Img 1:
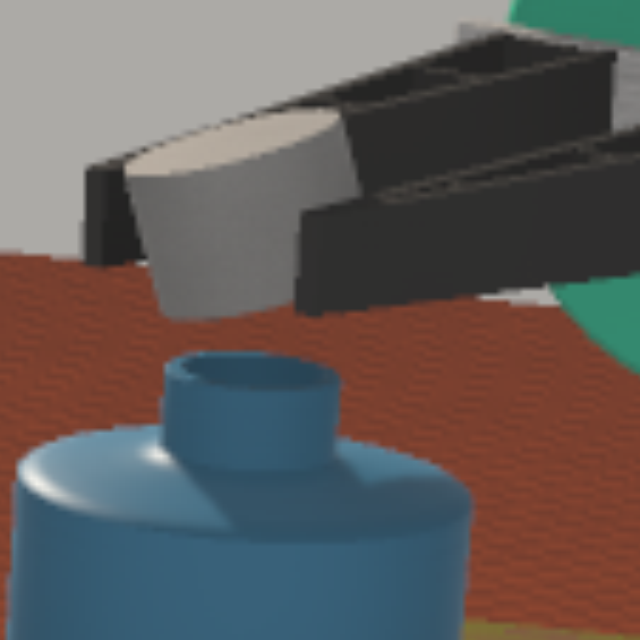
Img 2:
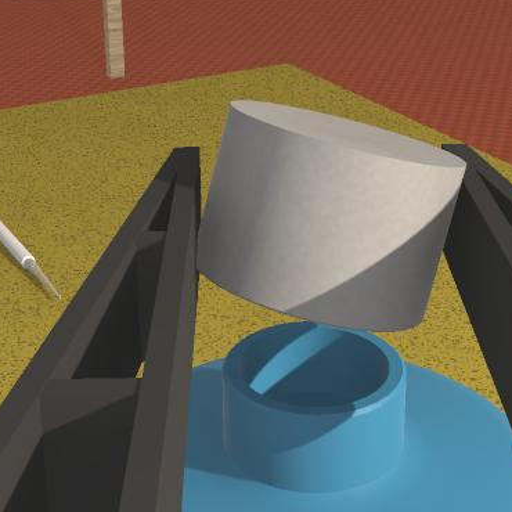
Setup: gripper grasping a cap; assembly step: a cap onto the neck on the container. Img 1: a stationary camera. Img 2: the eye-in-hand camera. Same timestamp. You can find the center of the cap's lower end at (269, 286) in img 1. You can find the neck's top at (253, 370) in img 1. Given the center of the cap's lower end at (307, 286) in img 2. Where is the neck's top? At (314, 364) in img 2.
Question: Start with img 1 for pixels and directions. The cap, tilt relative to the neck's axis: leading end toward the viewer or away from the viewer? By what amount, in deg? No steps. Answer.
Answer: 0 degrees

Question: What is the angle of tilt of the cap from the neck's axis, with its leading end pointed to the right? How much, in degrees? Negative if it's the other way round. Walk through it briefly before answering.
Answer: Leading end at (269, 286)
10 mm back along its center line: (250, 213)
If it were straight, that would be at (274, 210)
The difference has a component of 24.4 px to the left
At about 7.72 px/mm, that's 24.4 / 7.72 = 3.2 mm
Its top leans asin(3.2 / 10) = 19° that way, so its leading end points to the right
Final answer: +19
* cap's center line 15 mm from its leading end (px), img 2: (338, 169)
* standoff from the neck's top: 11.4 mm
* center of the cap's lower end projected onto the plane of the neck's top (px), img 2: (306, 367)
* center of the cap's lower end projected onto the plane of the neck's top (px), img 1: (263, 371)
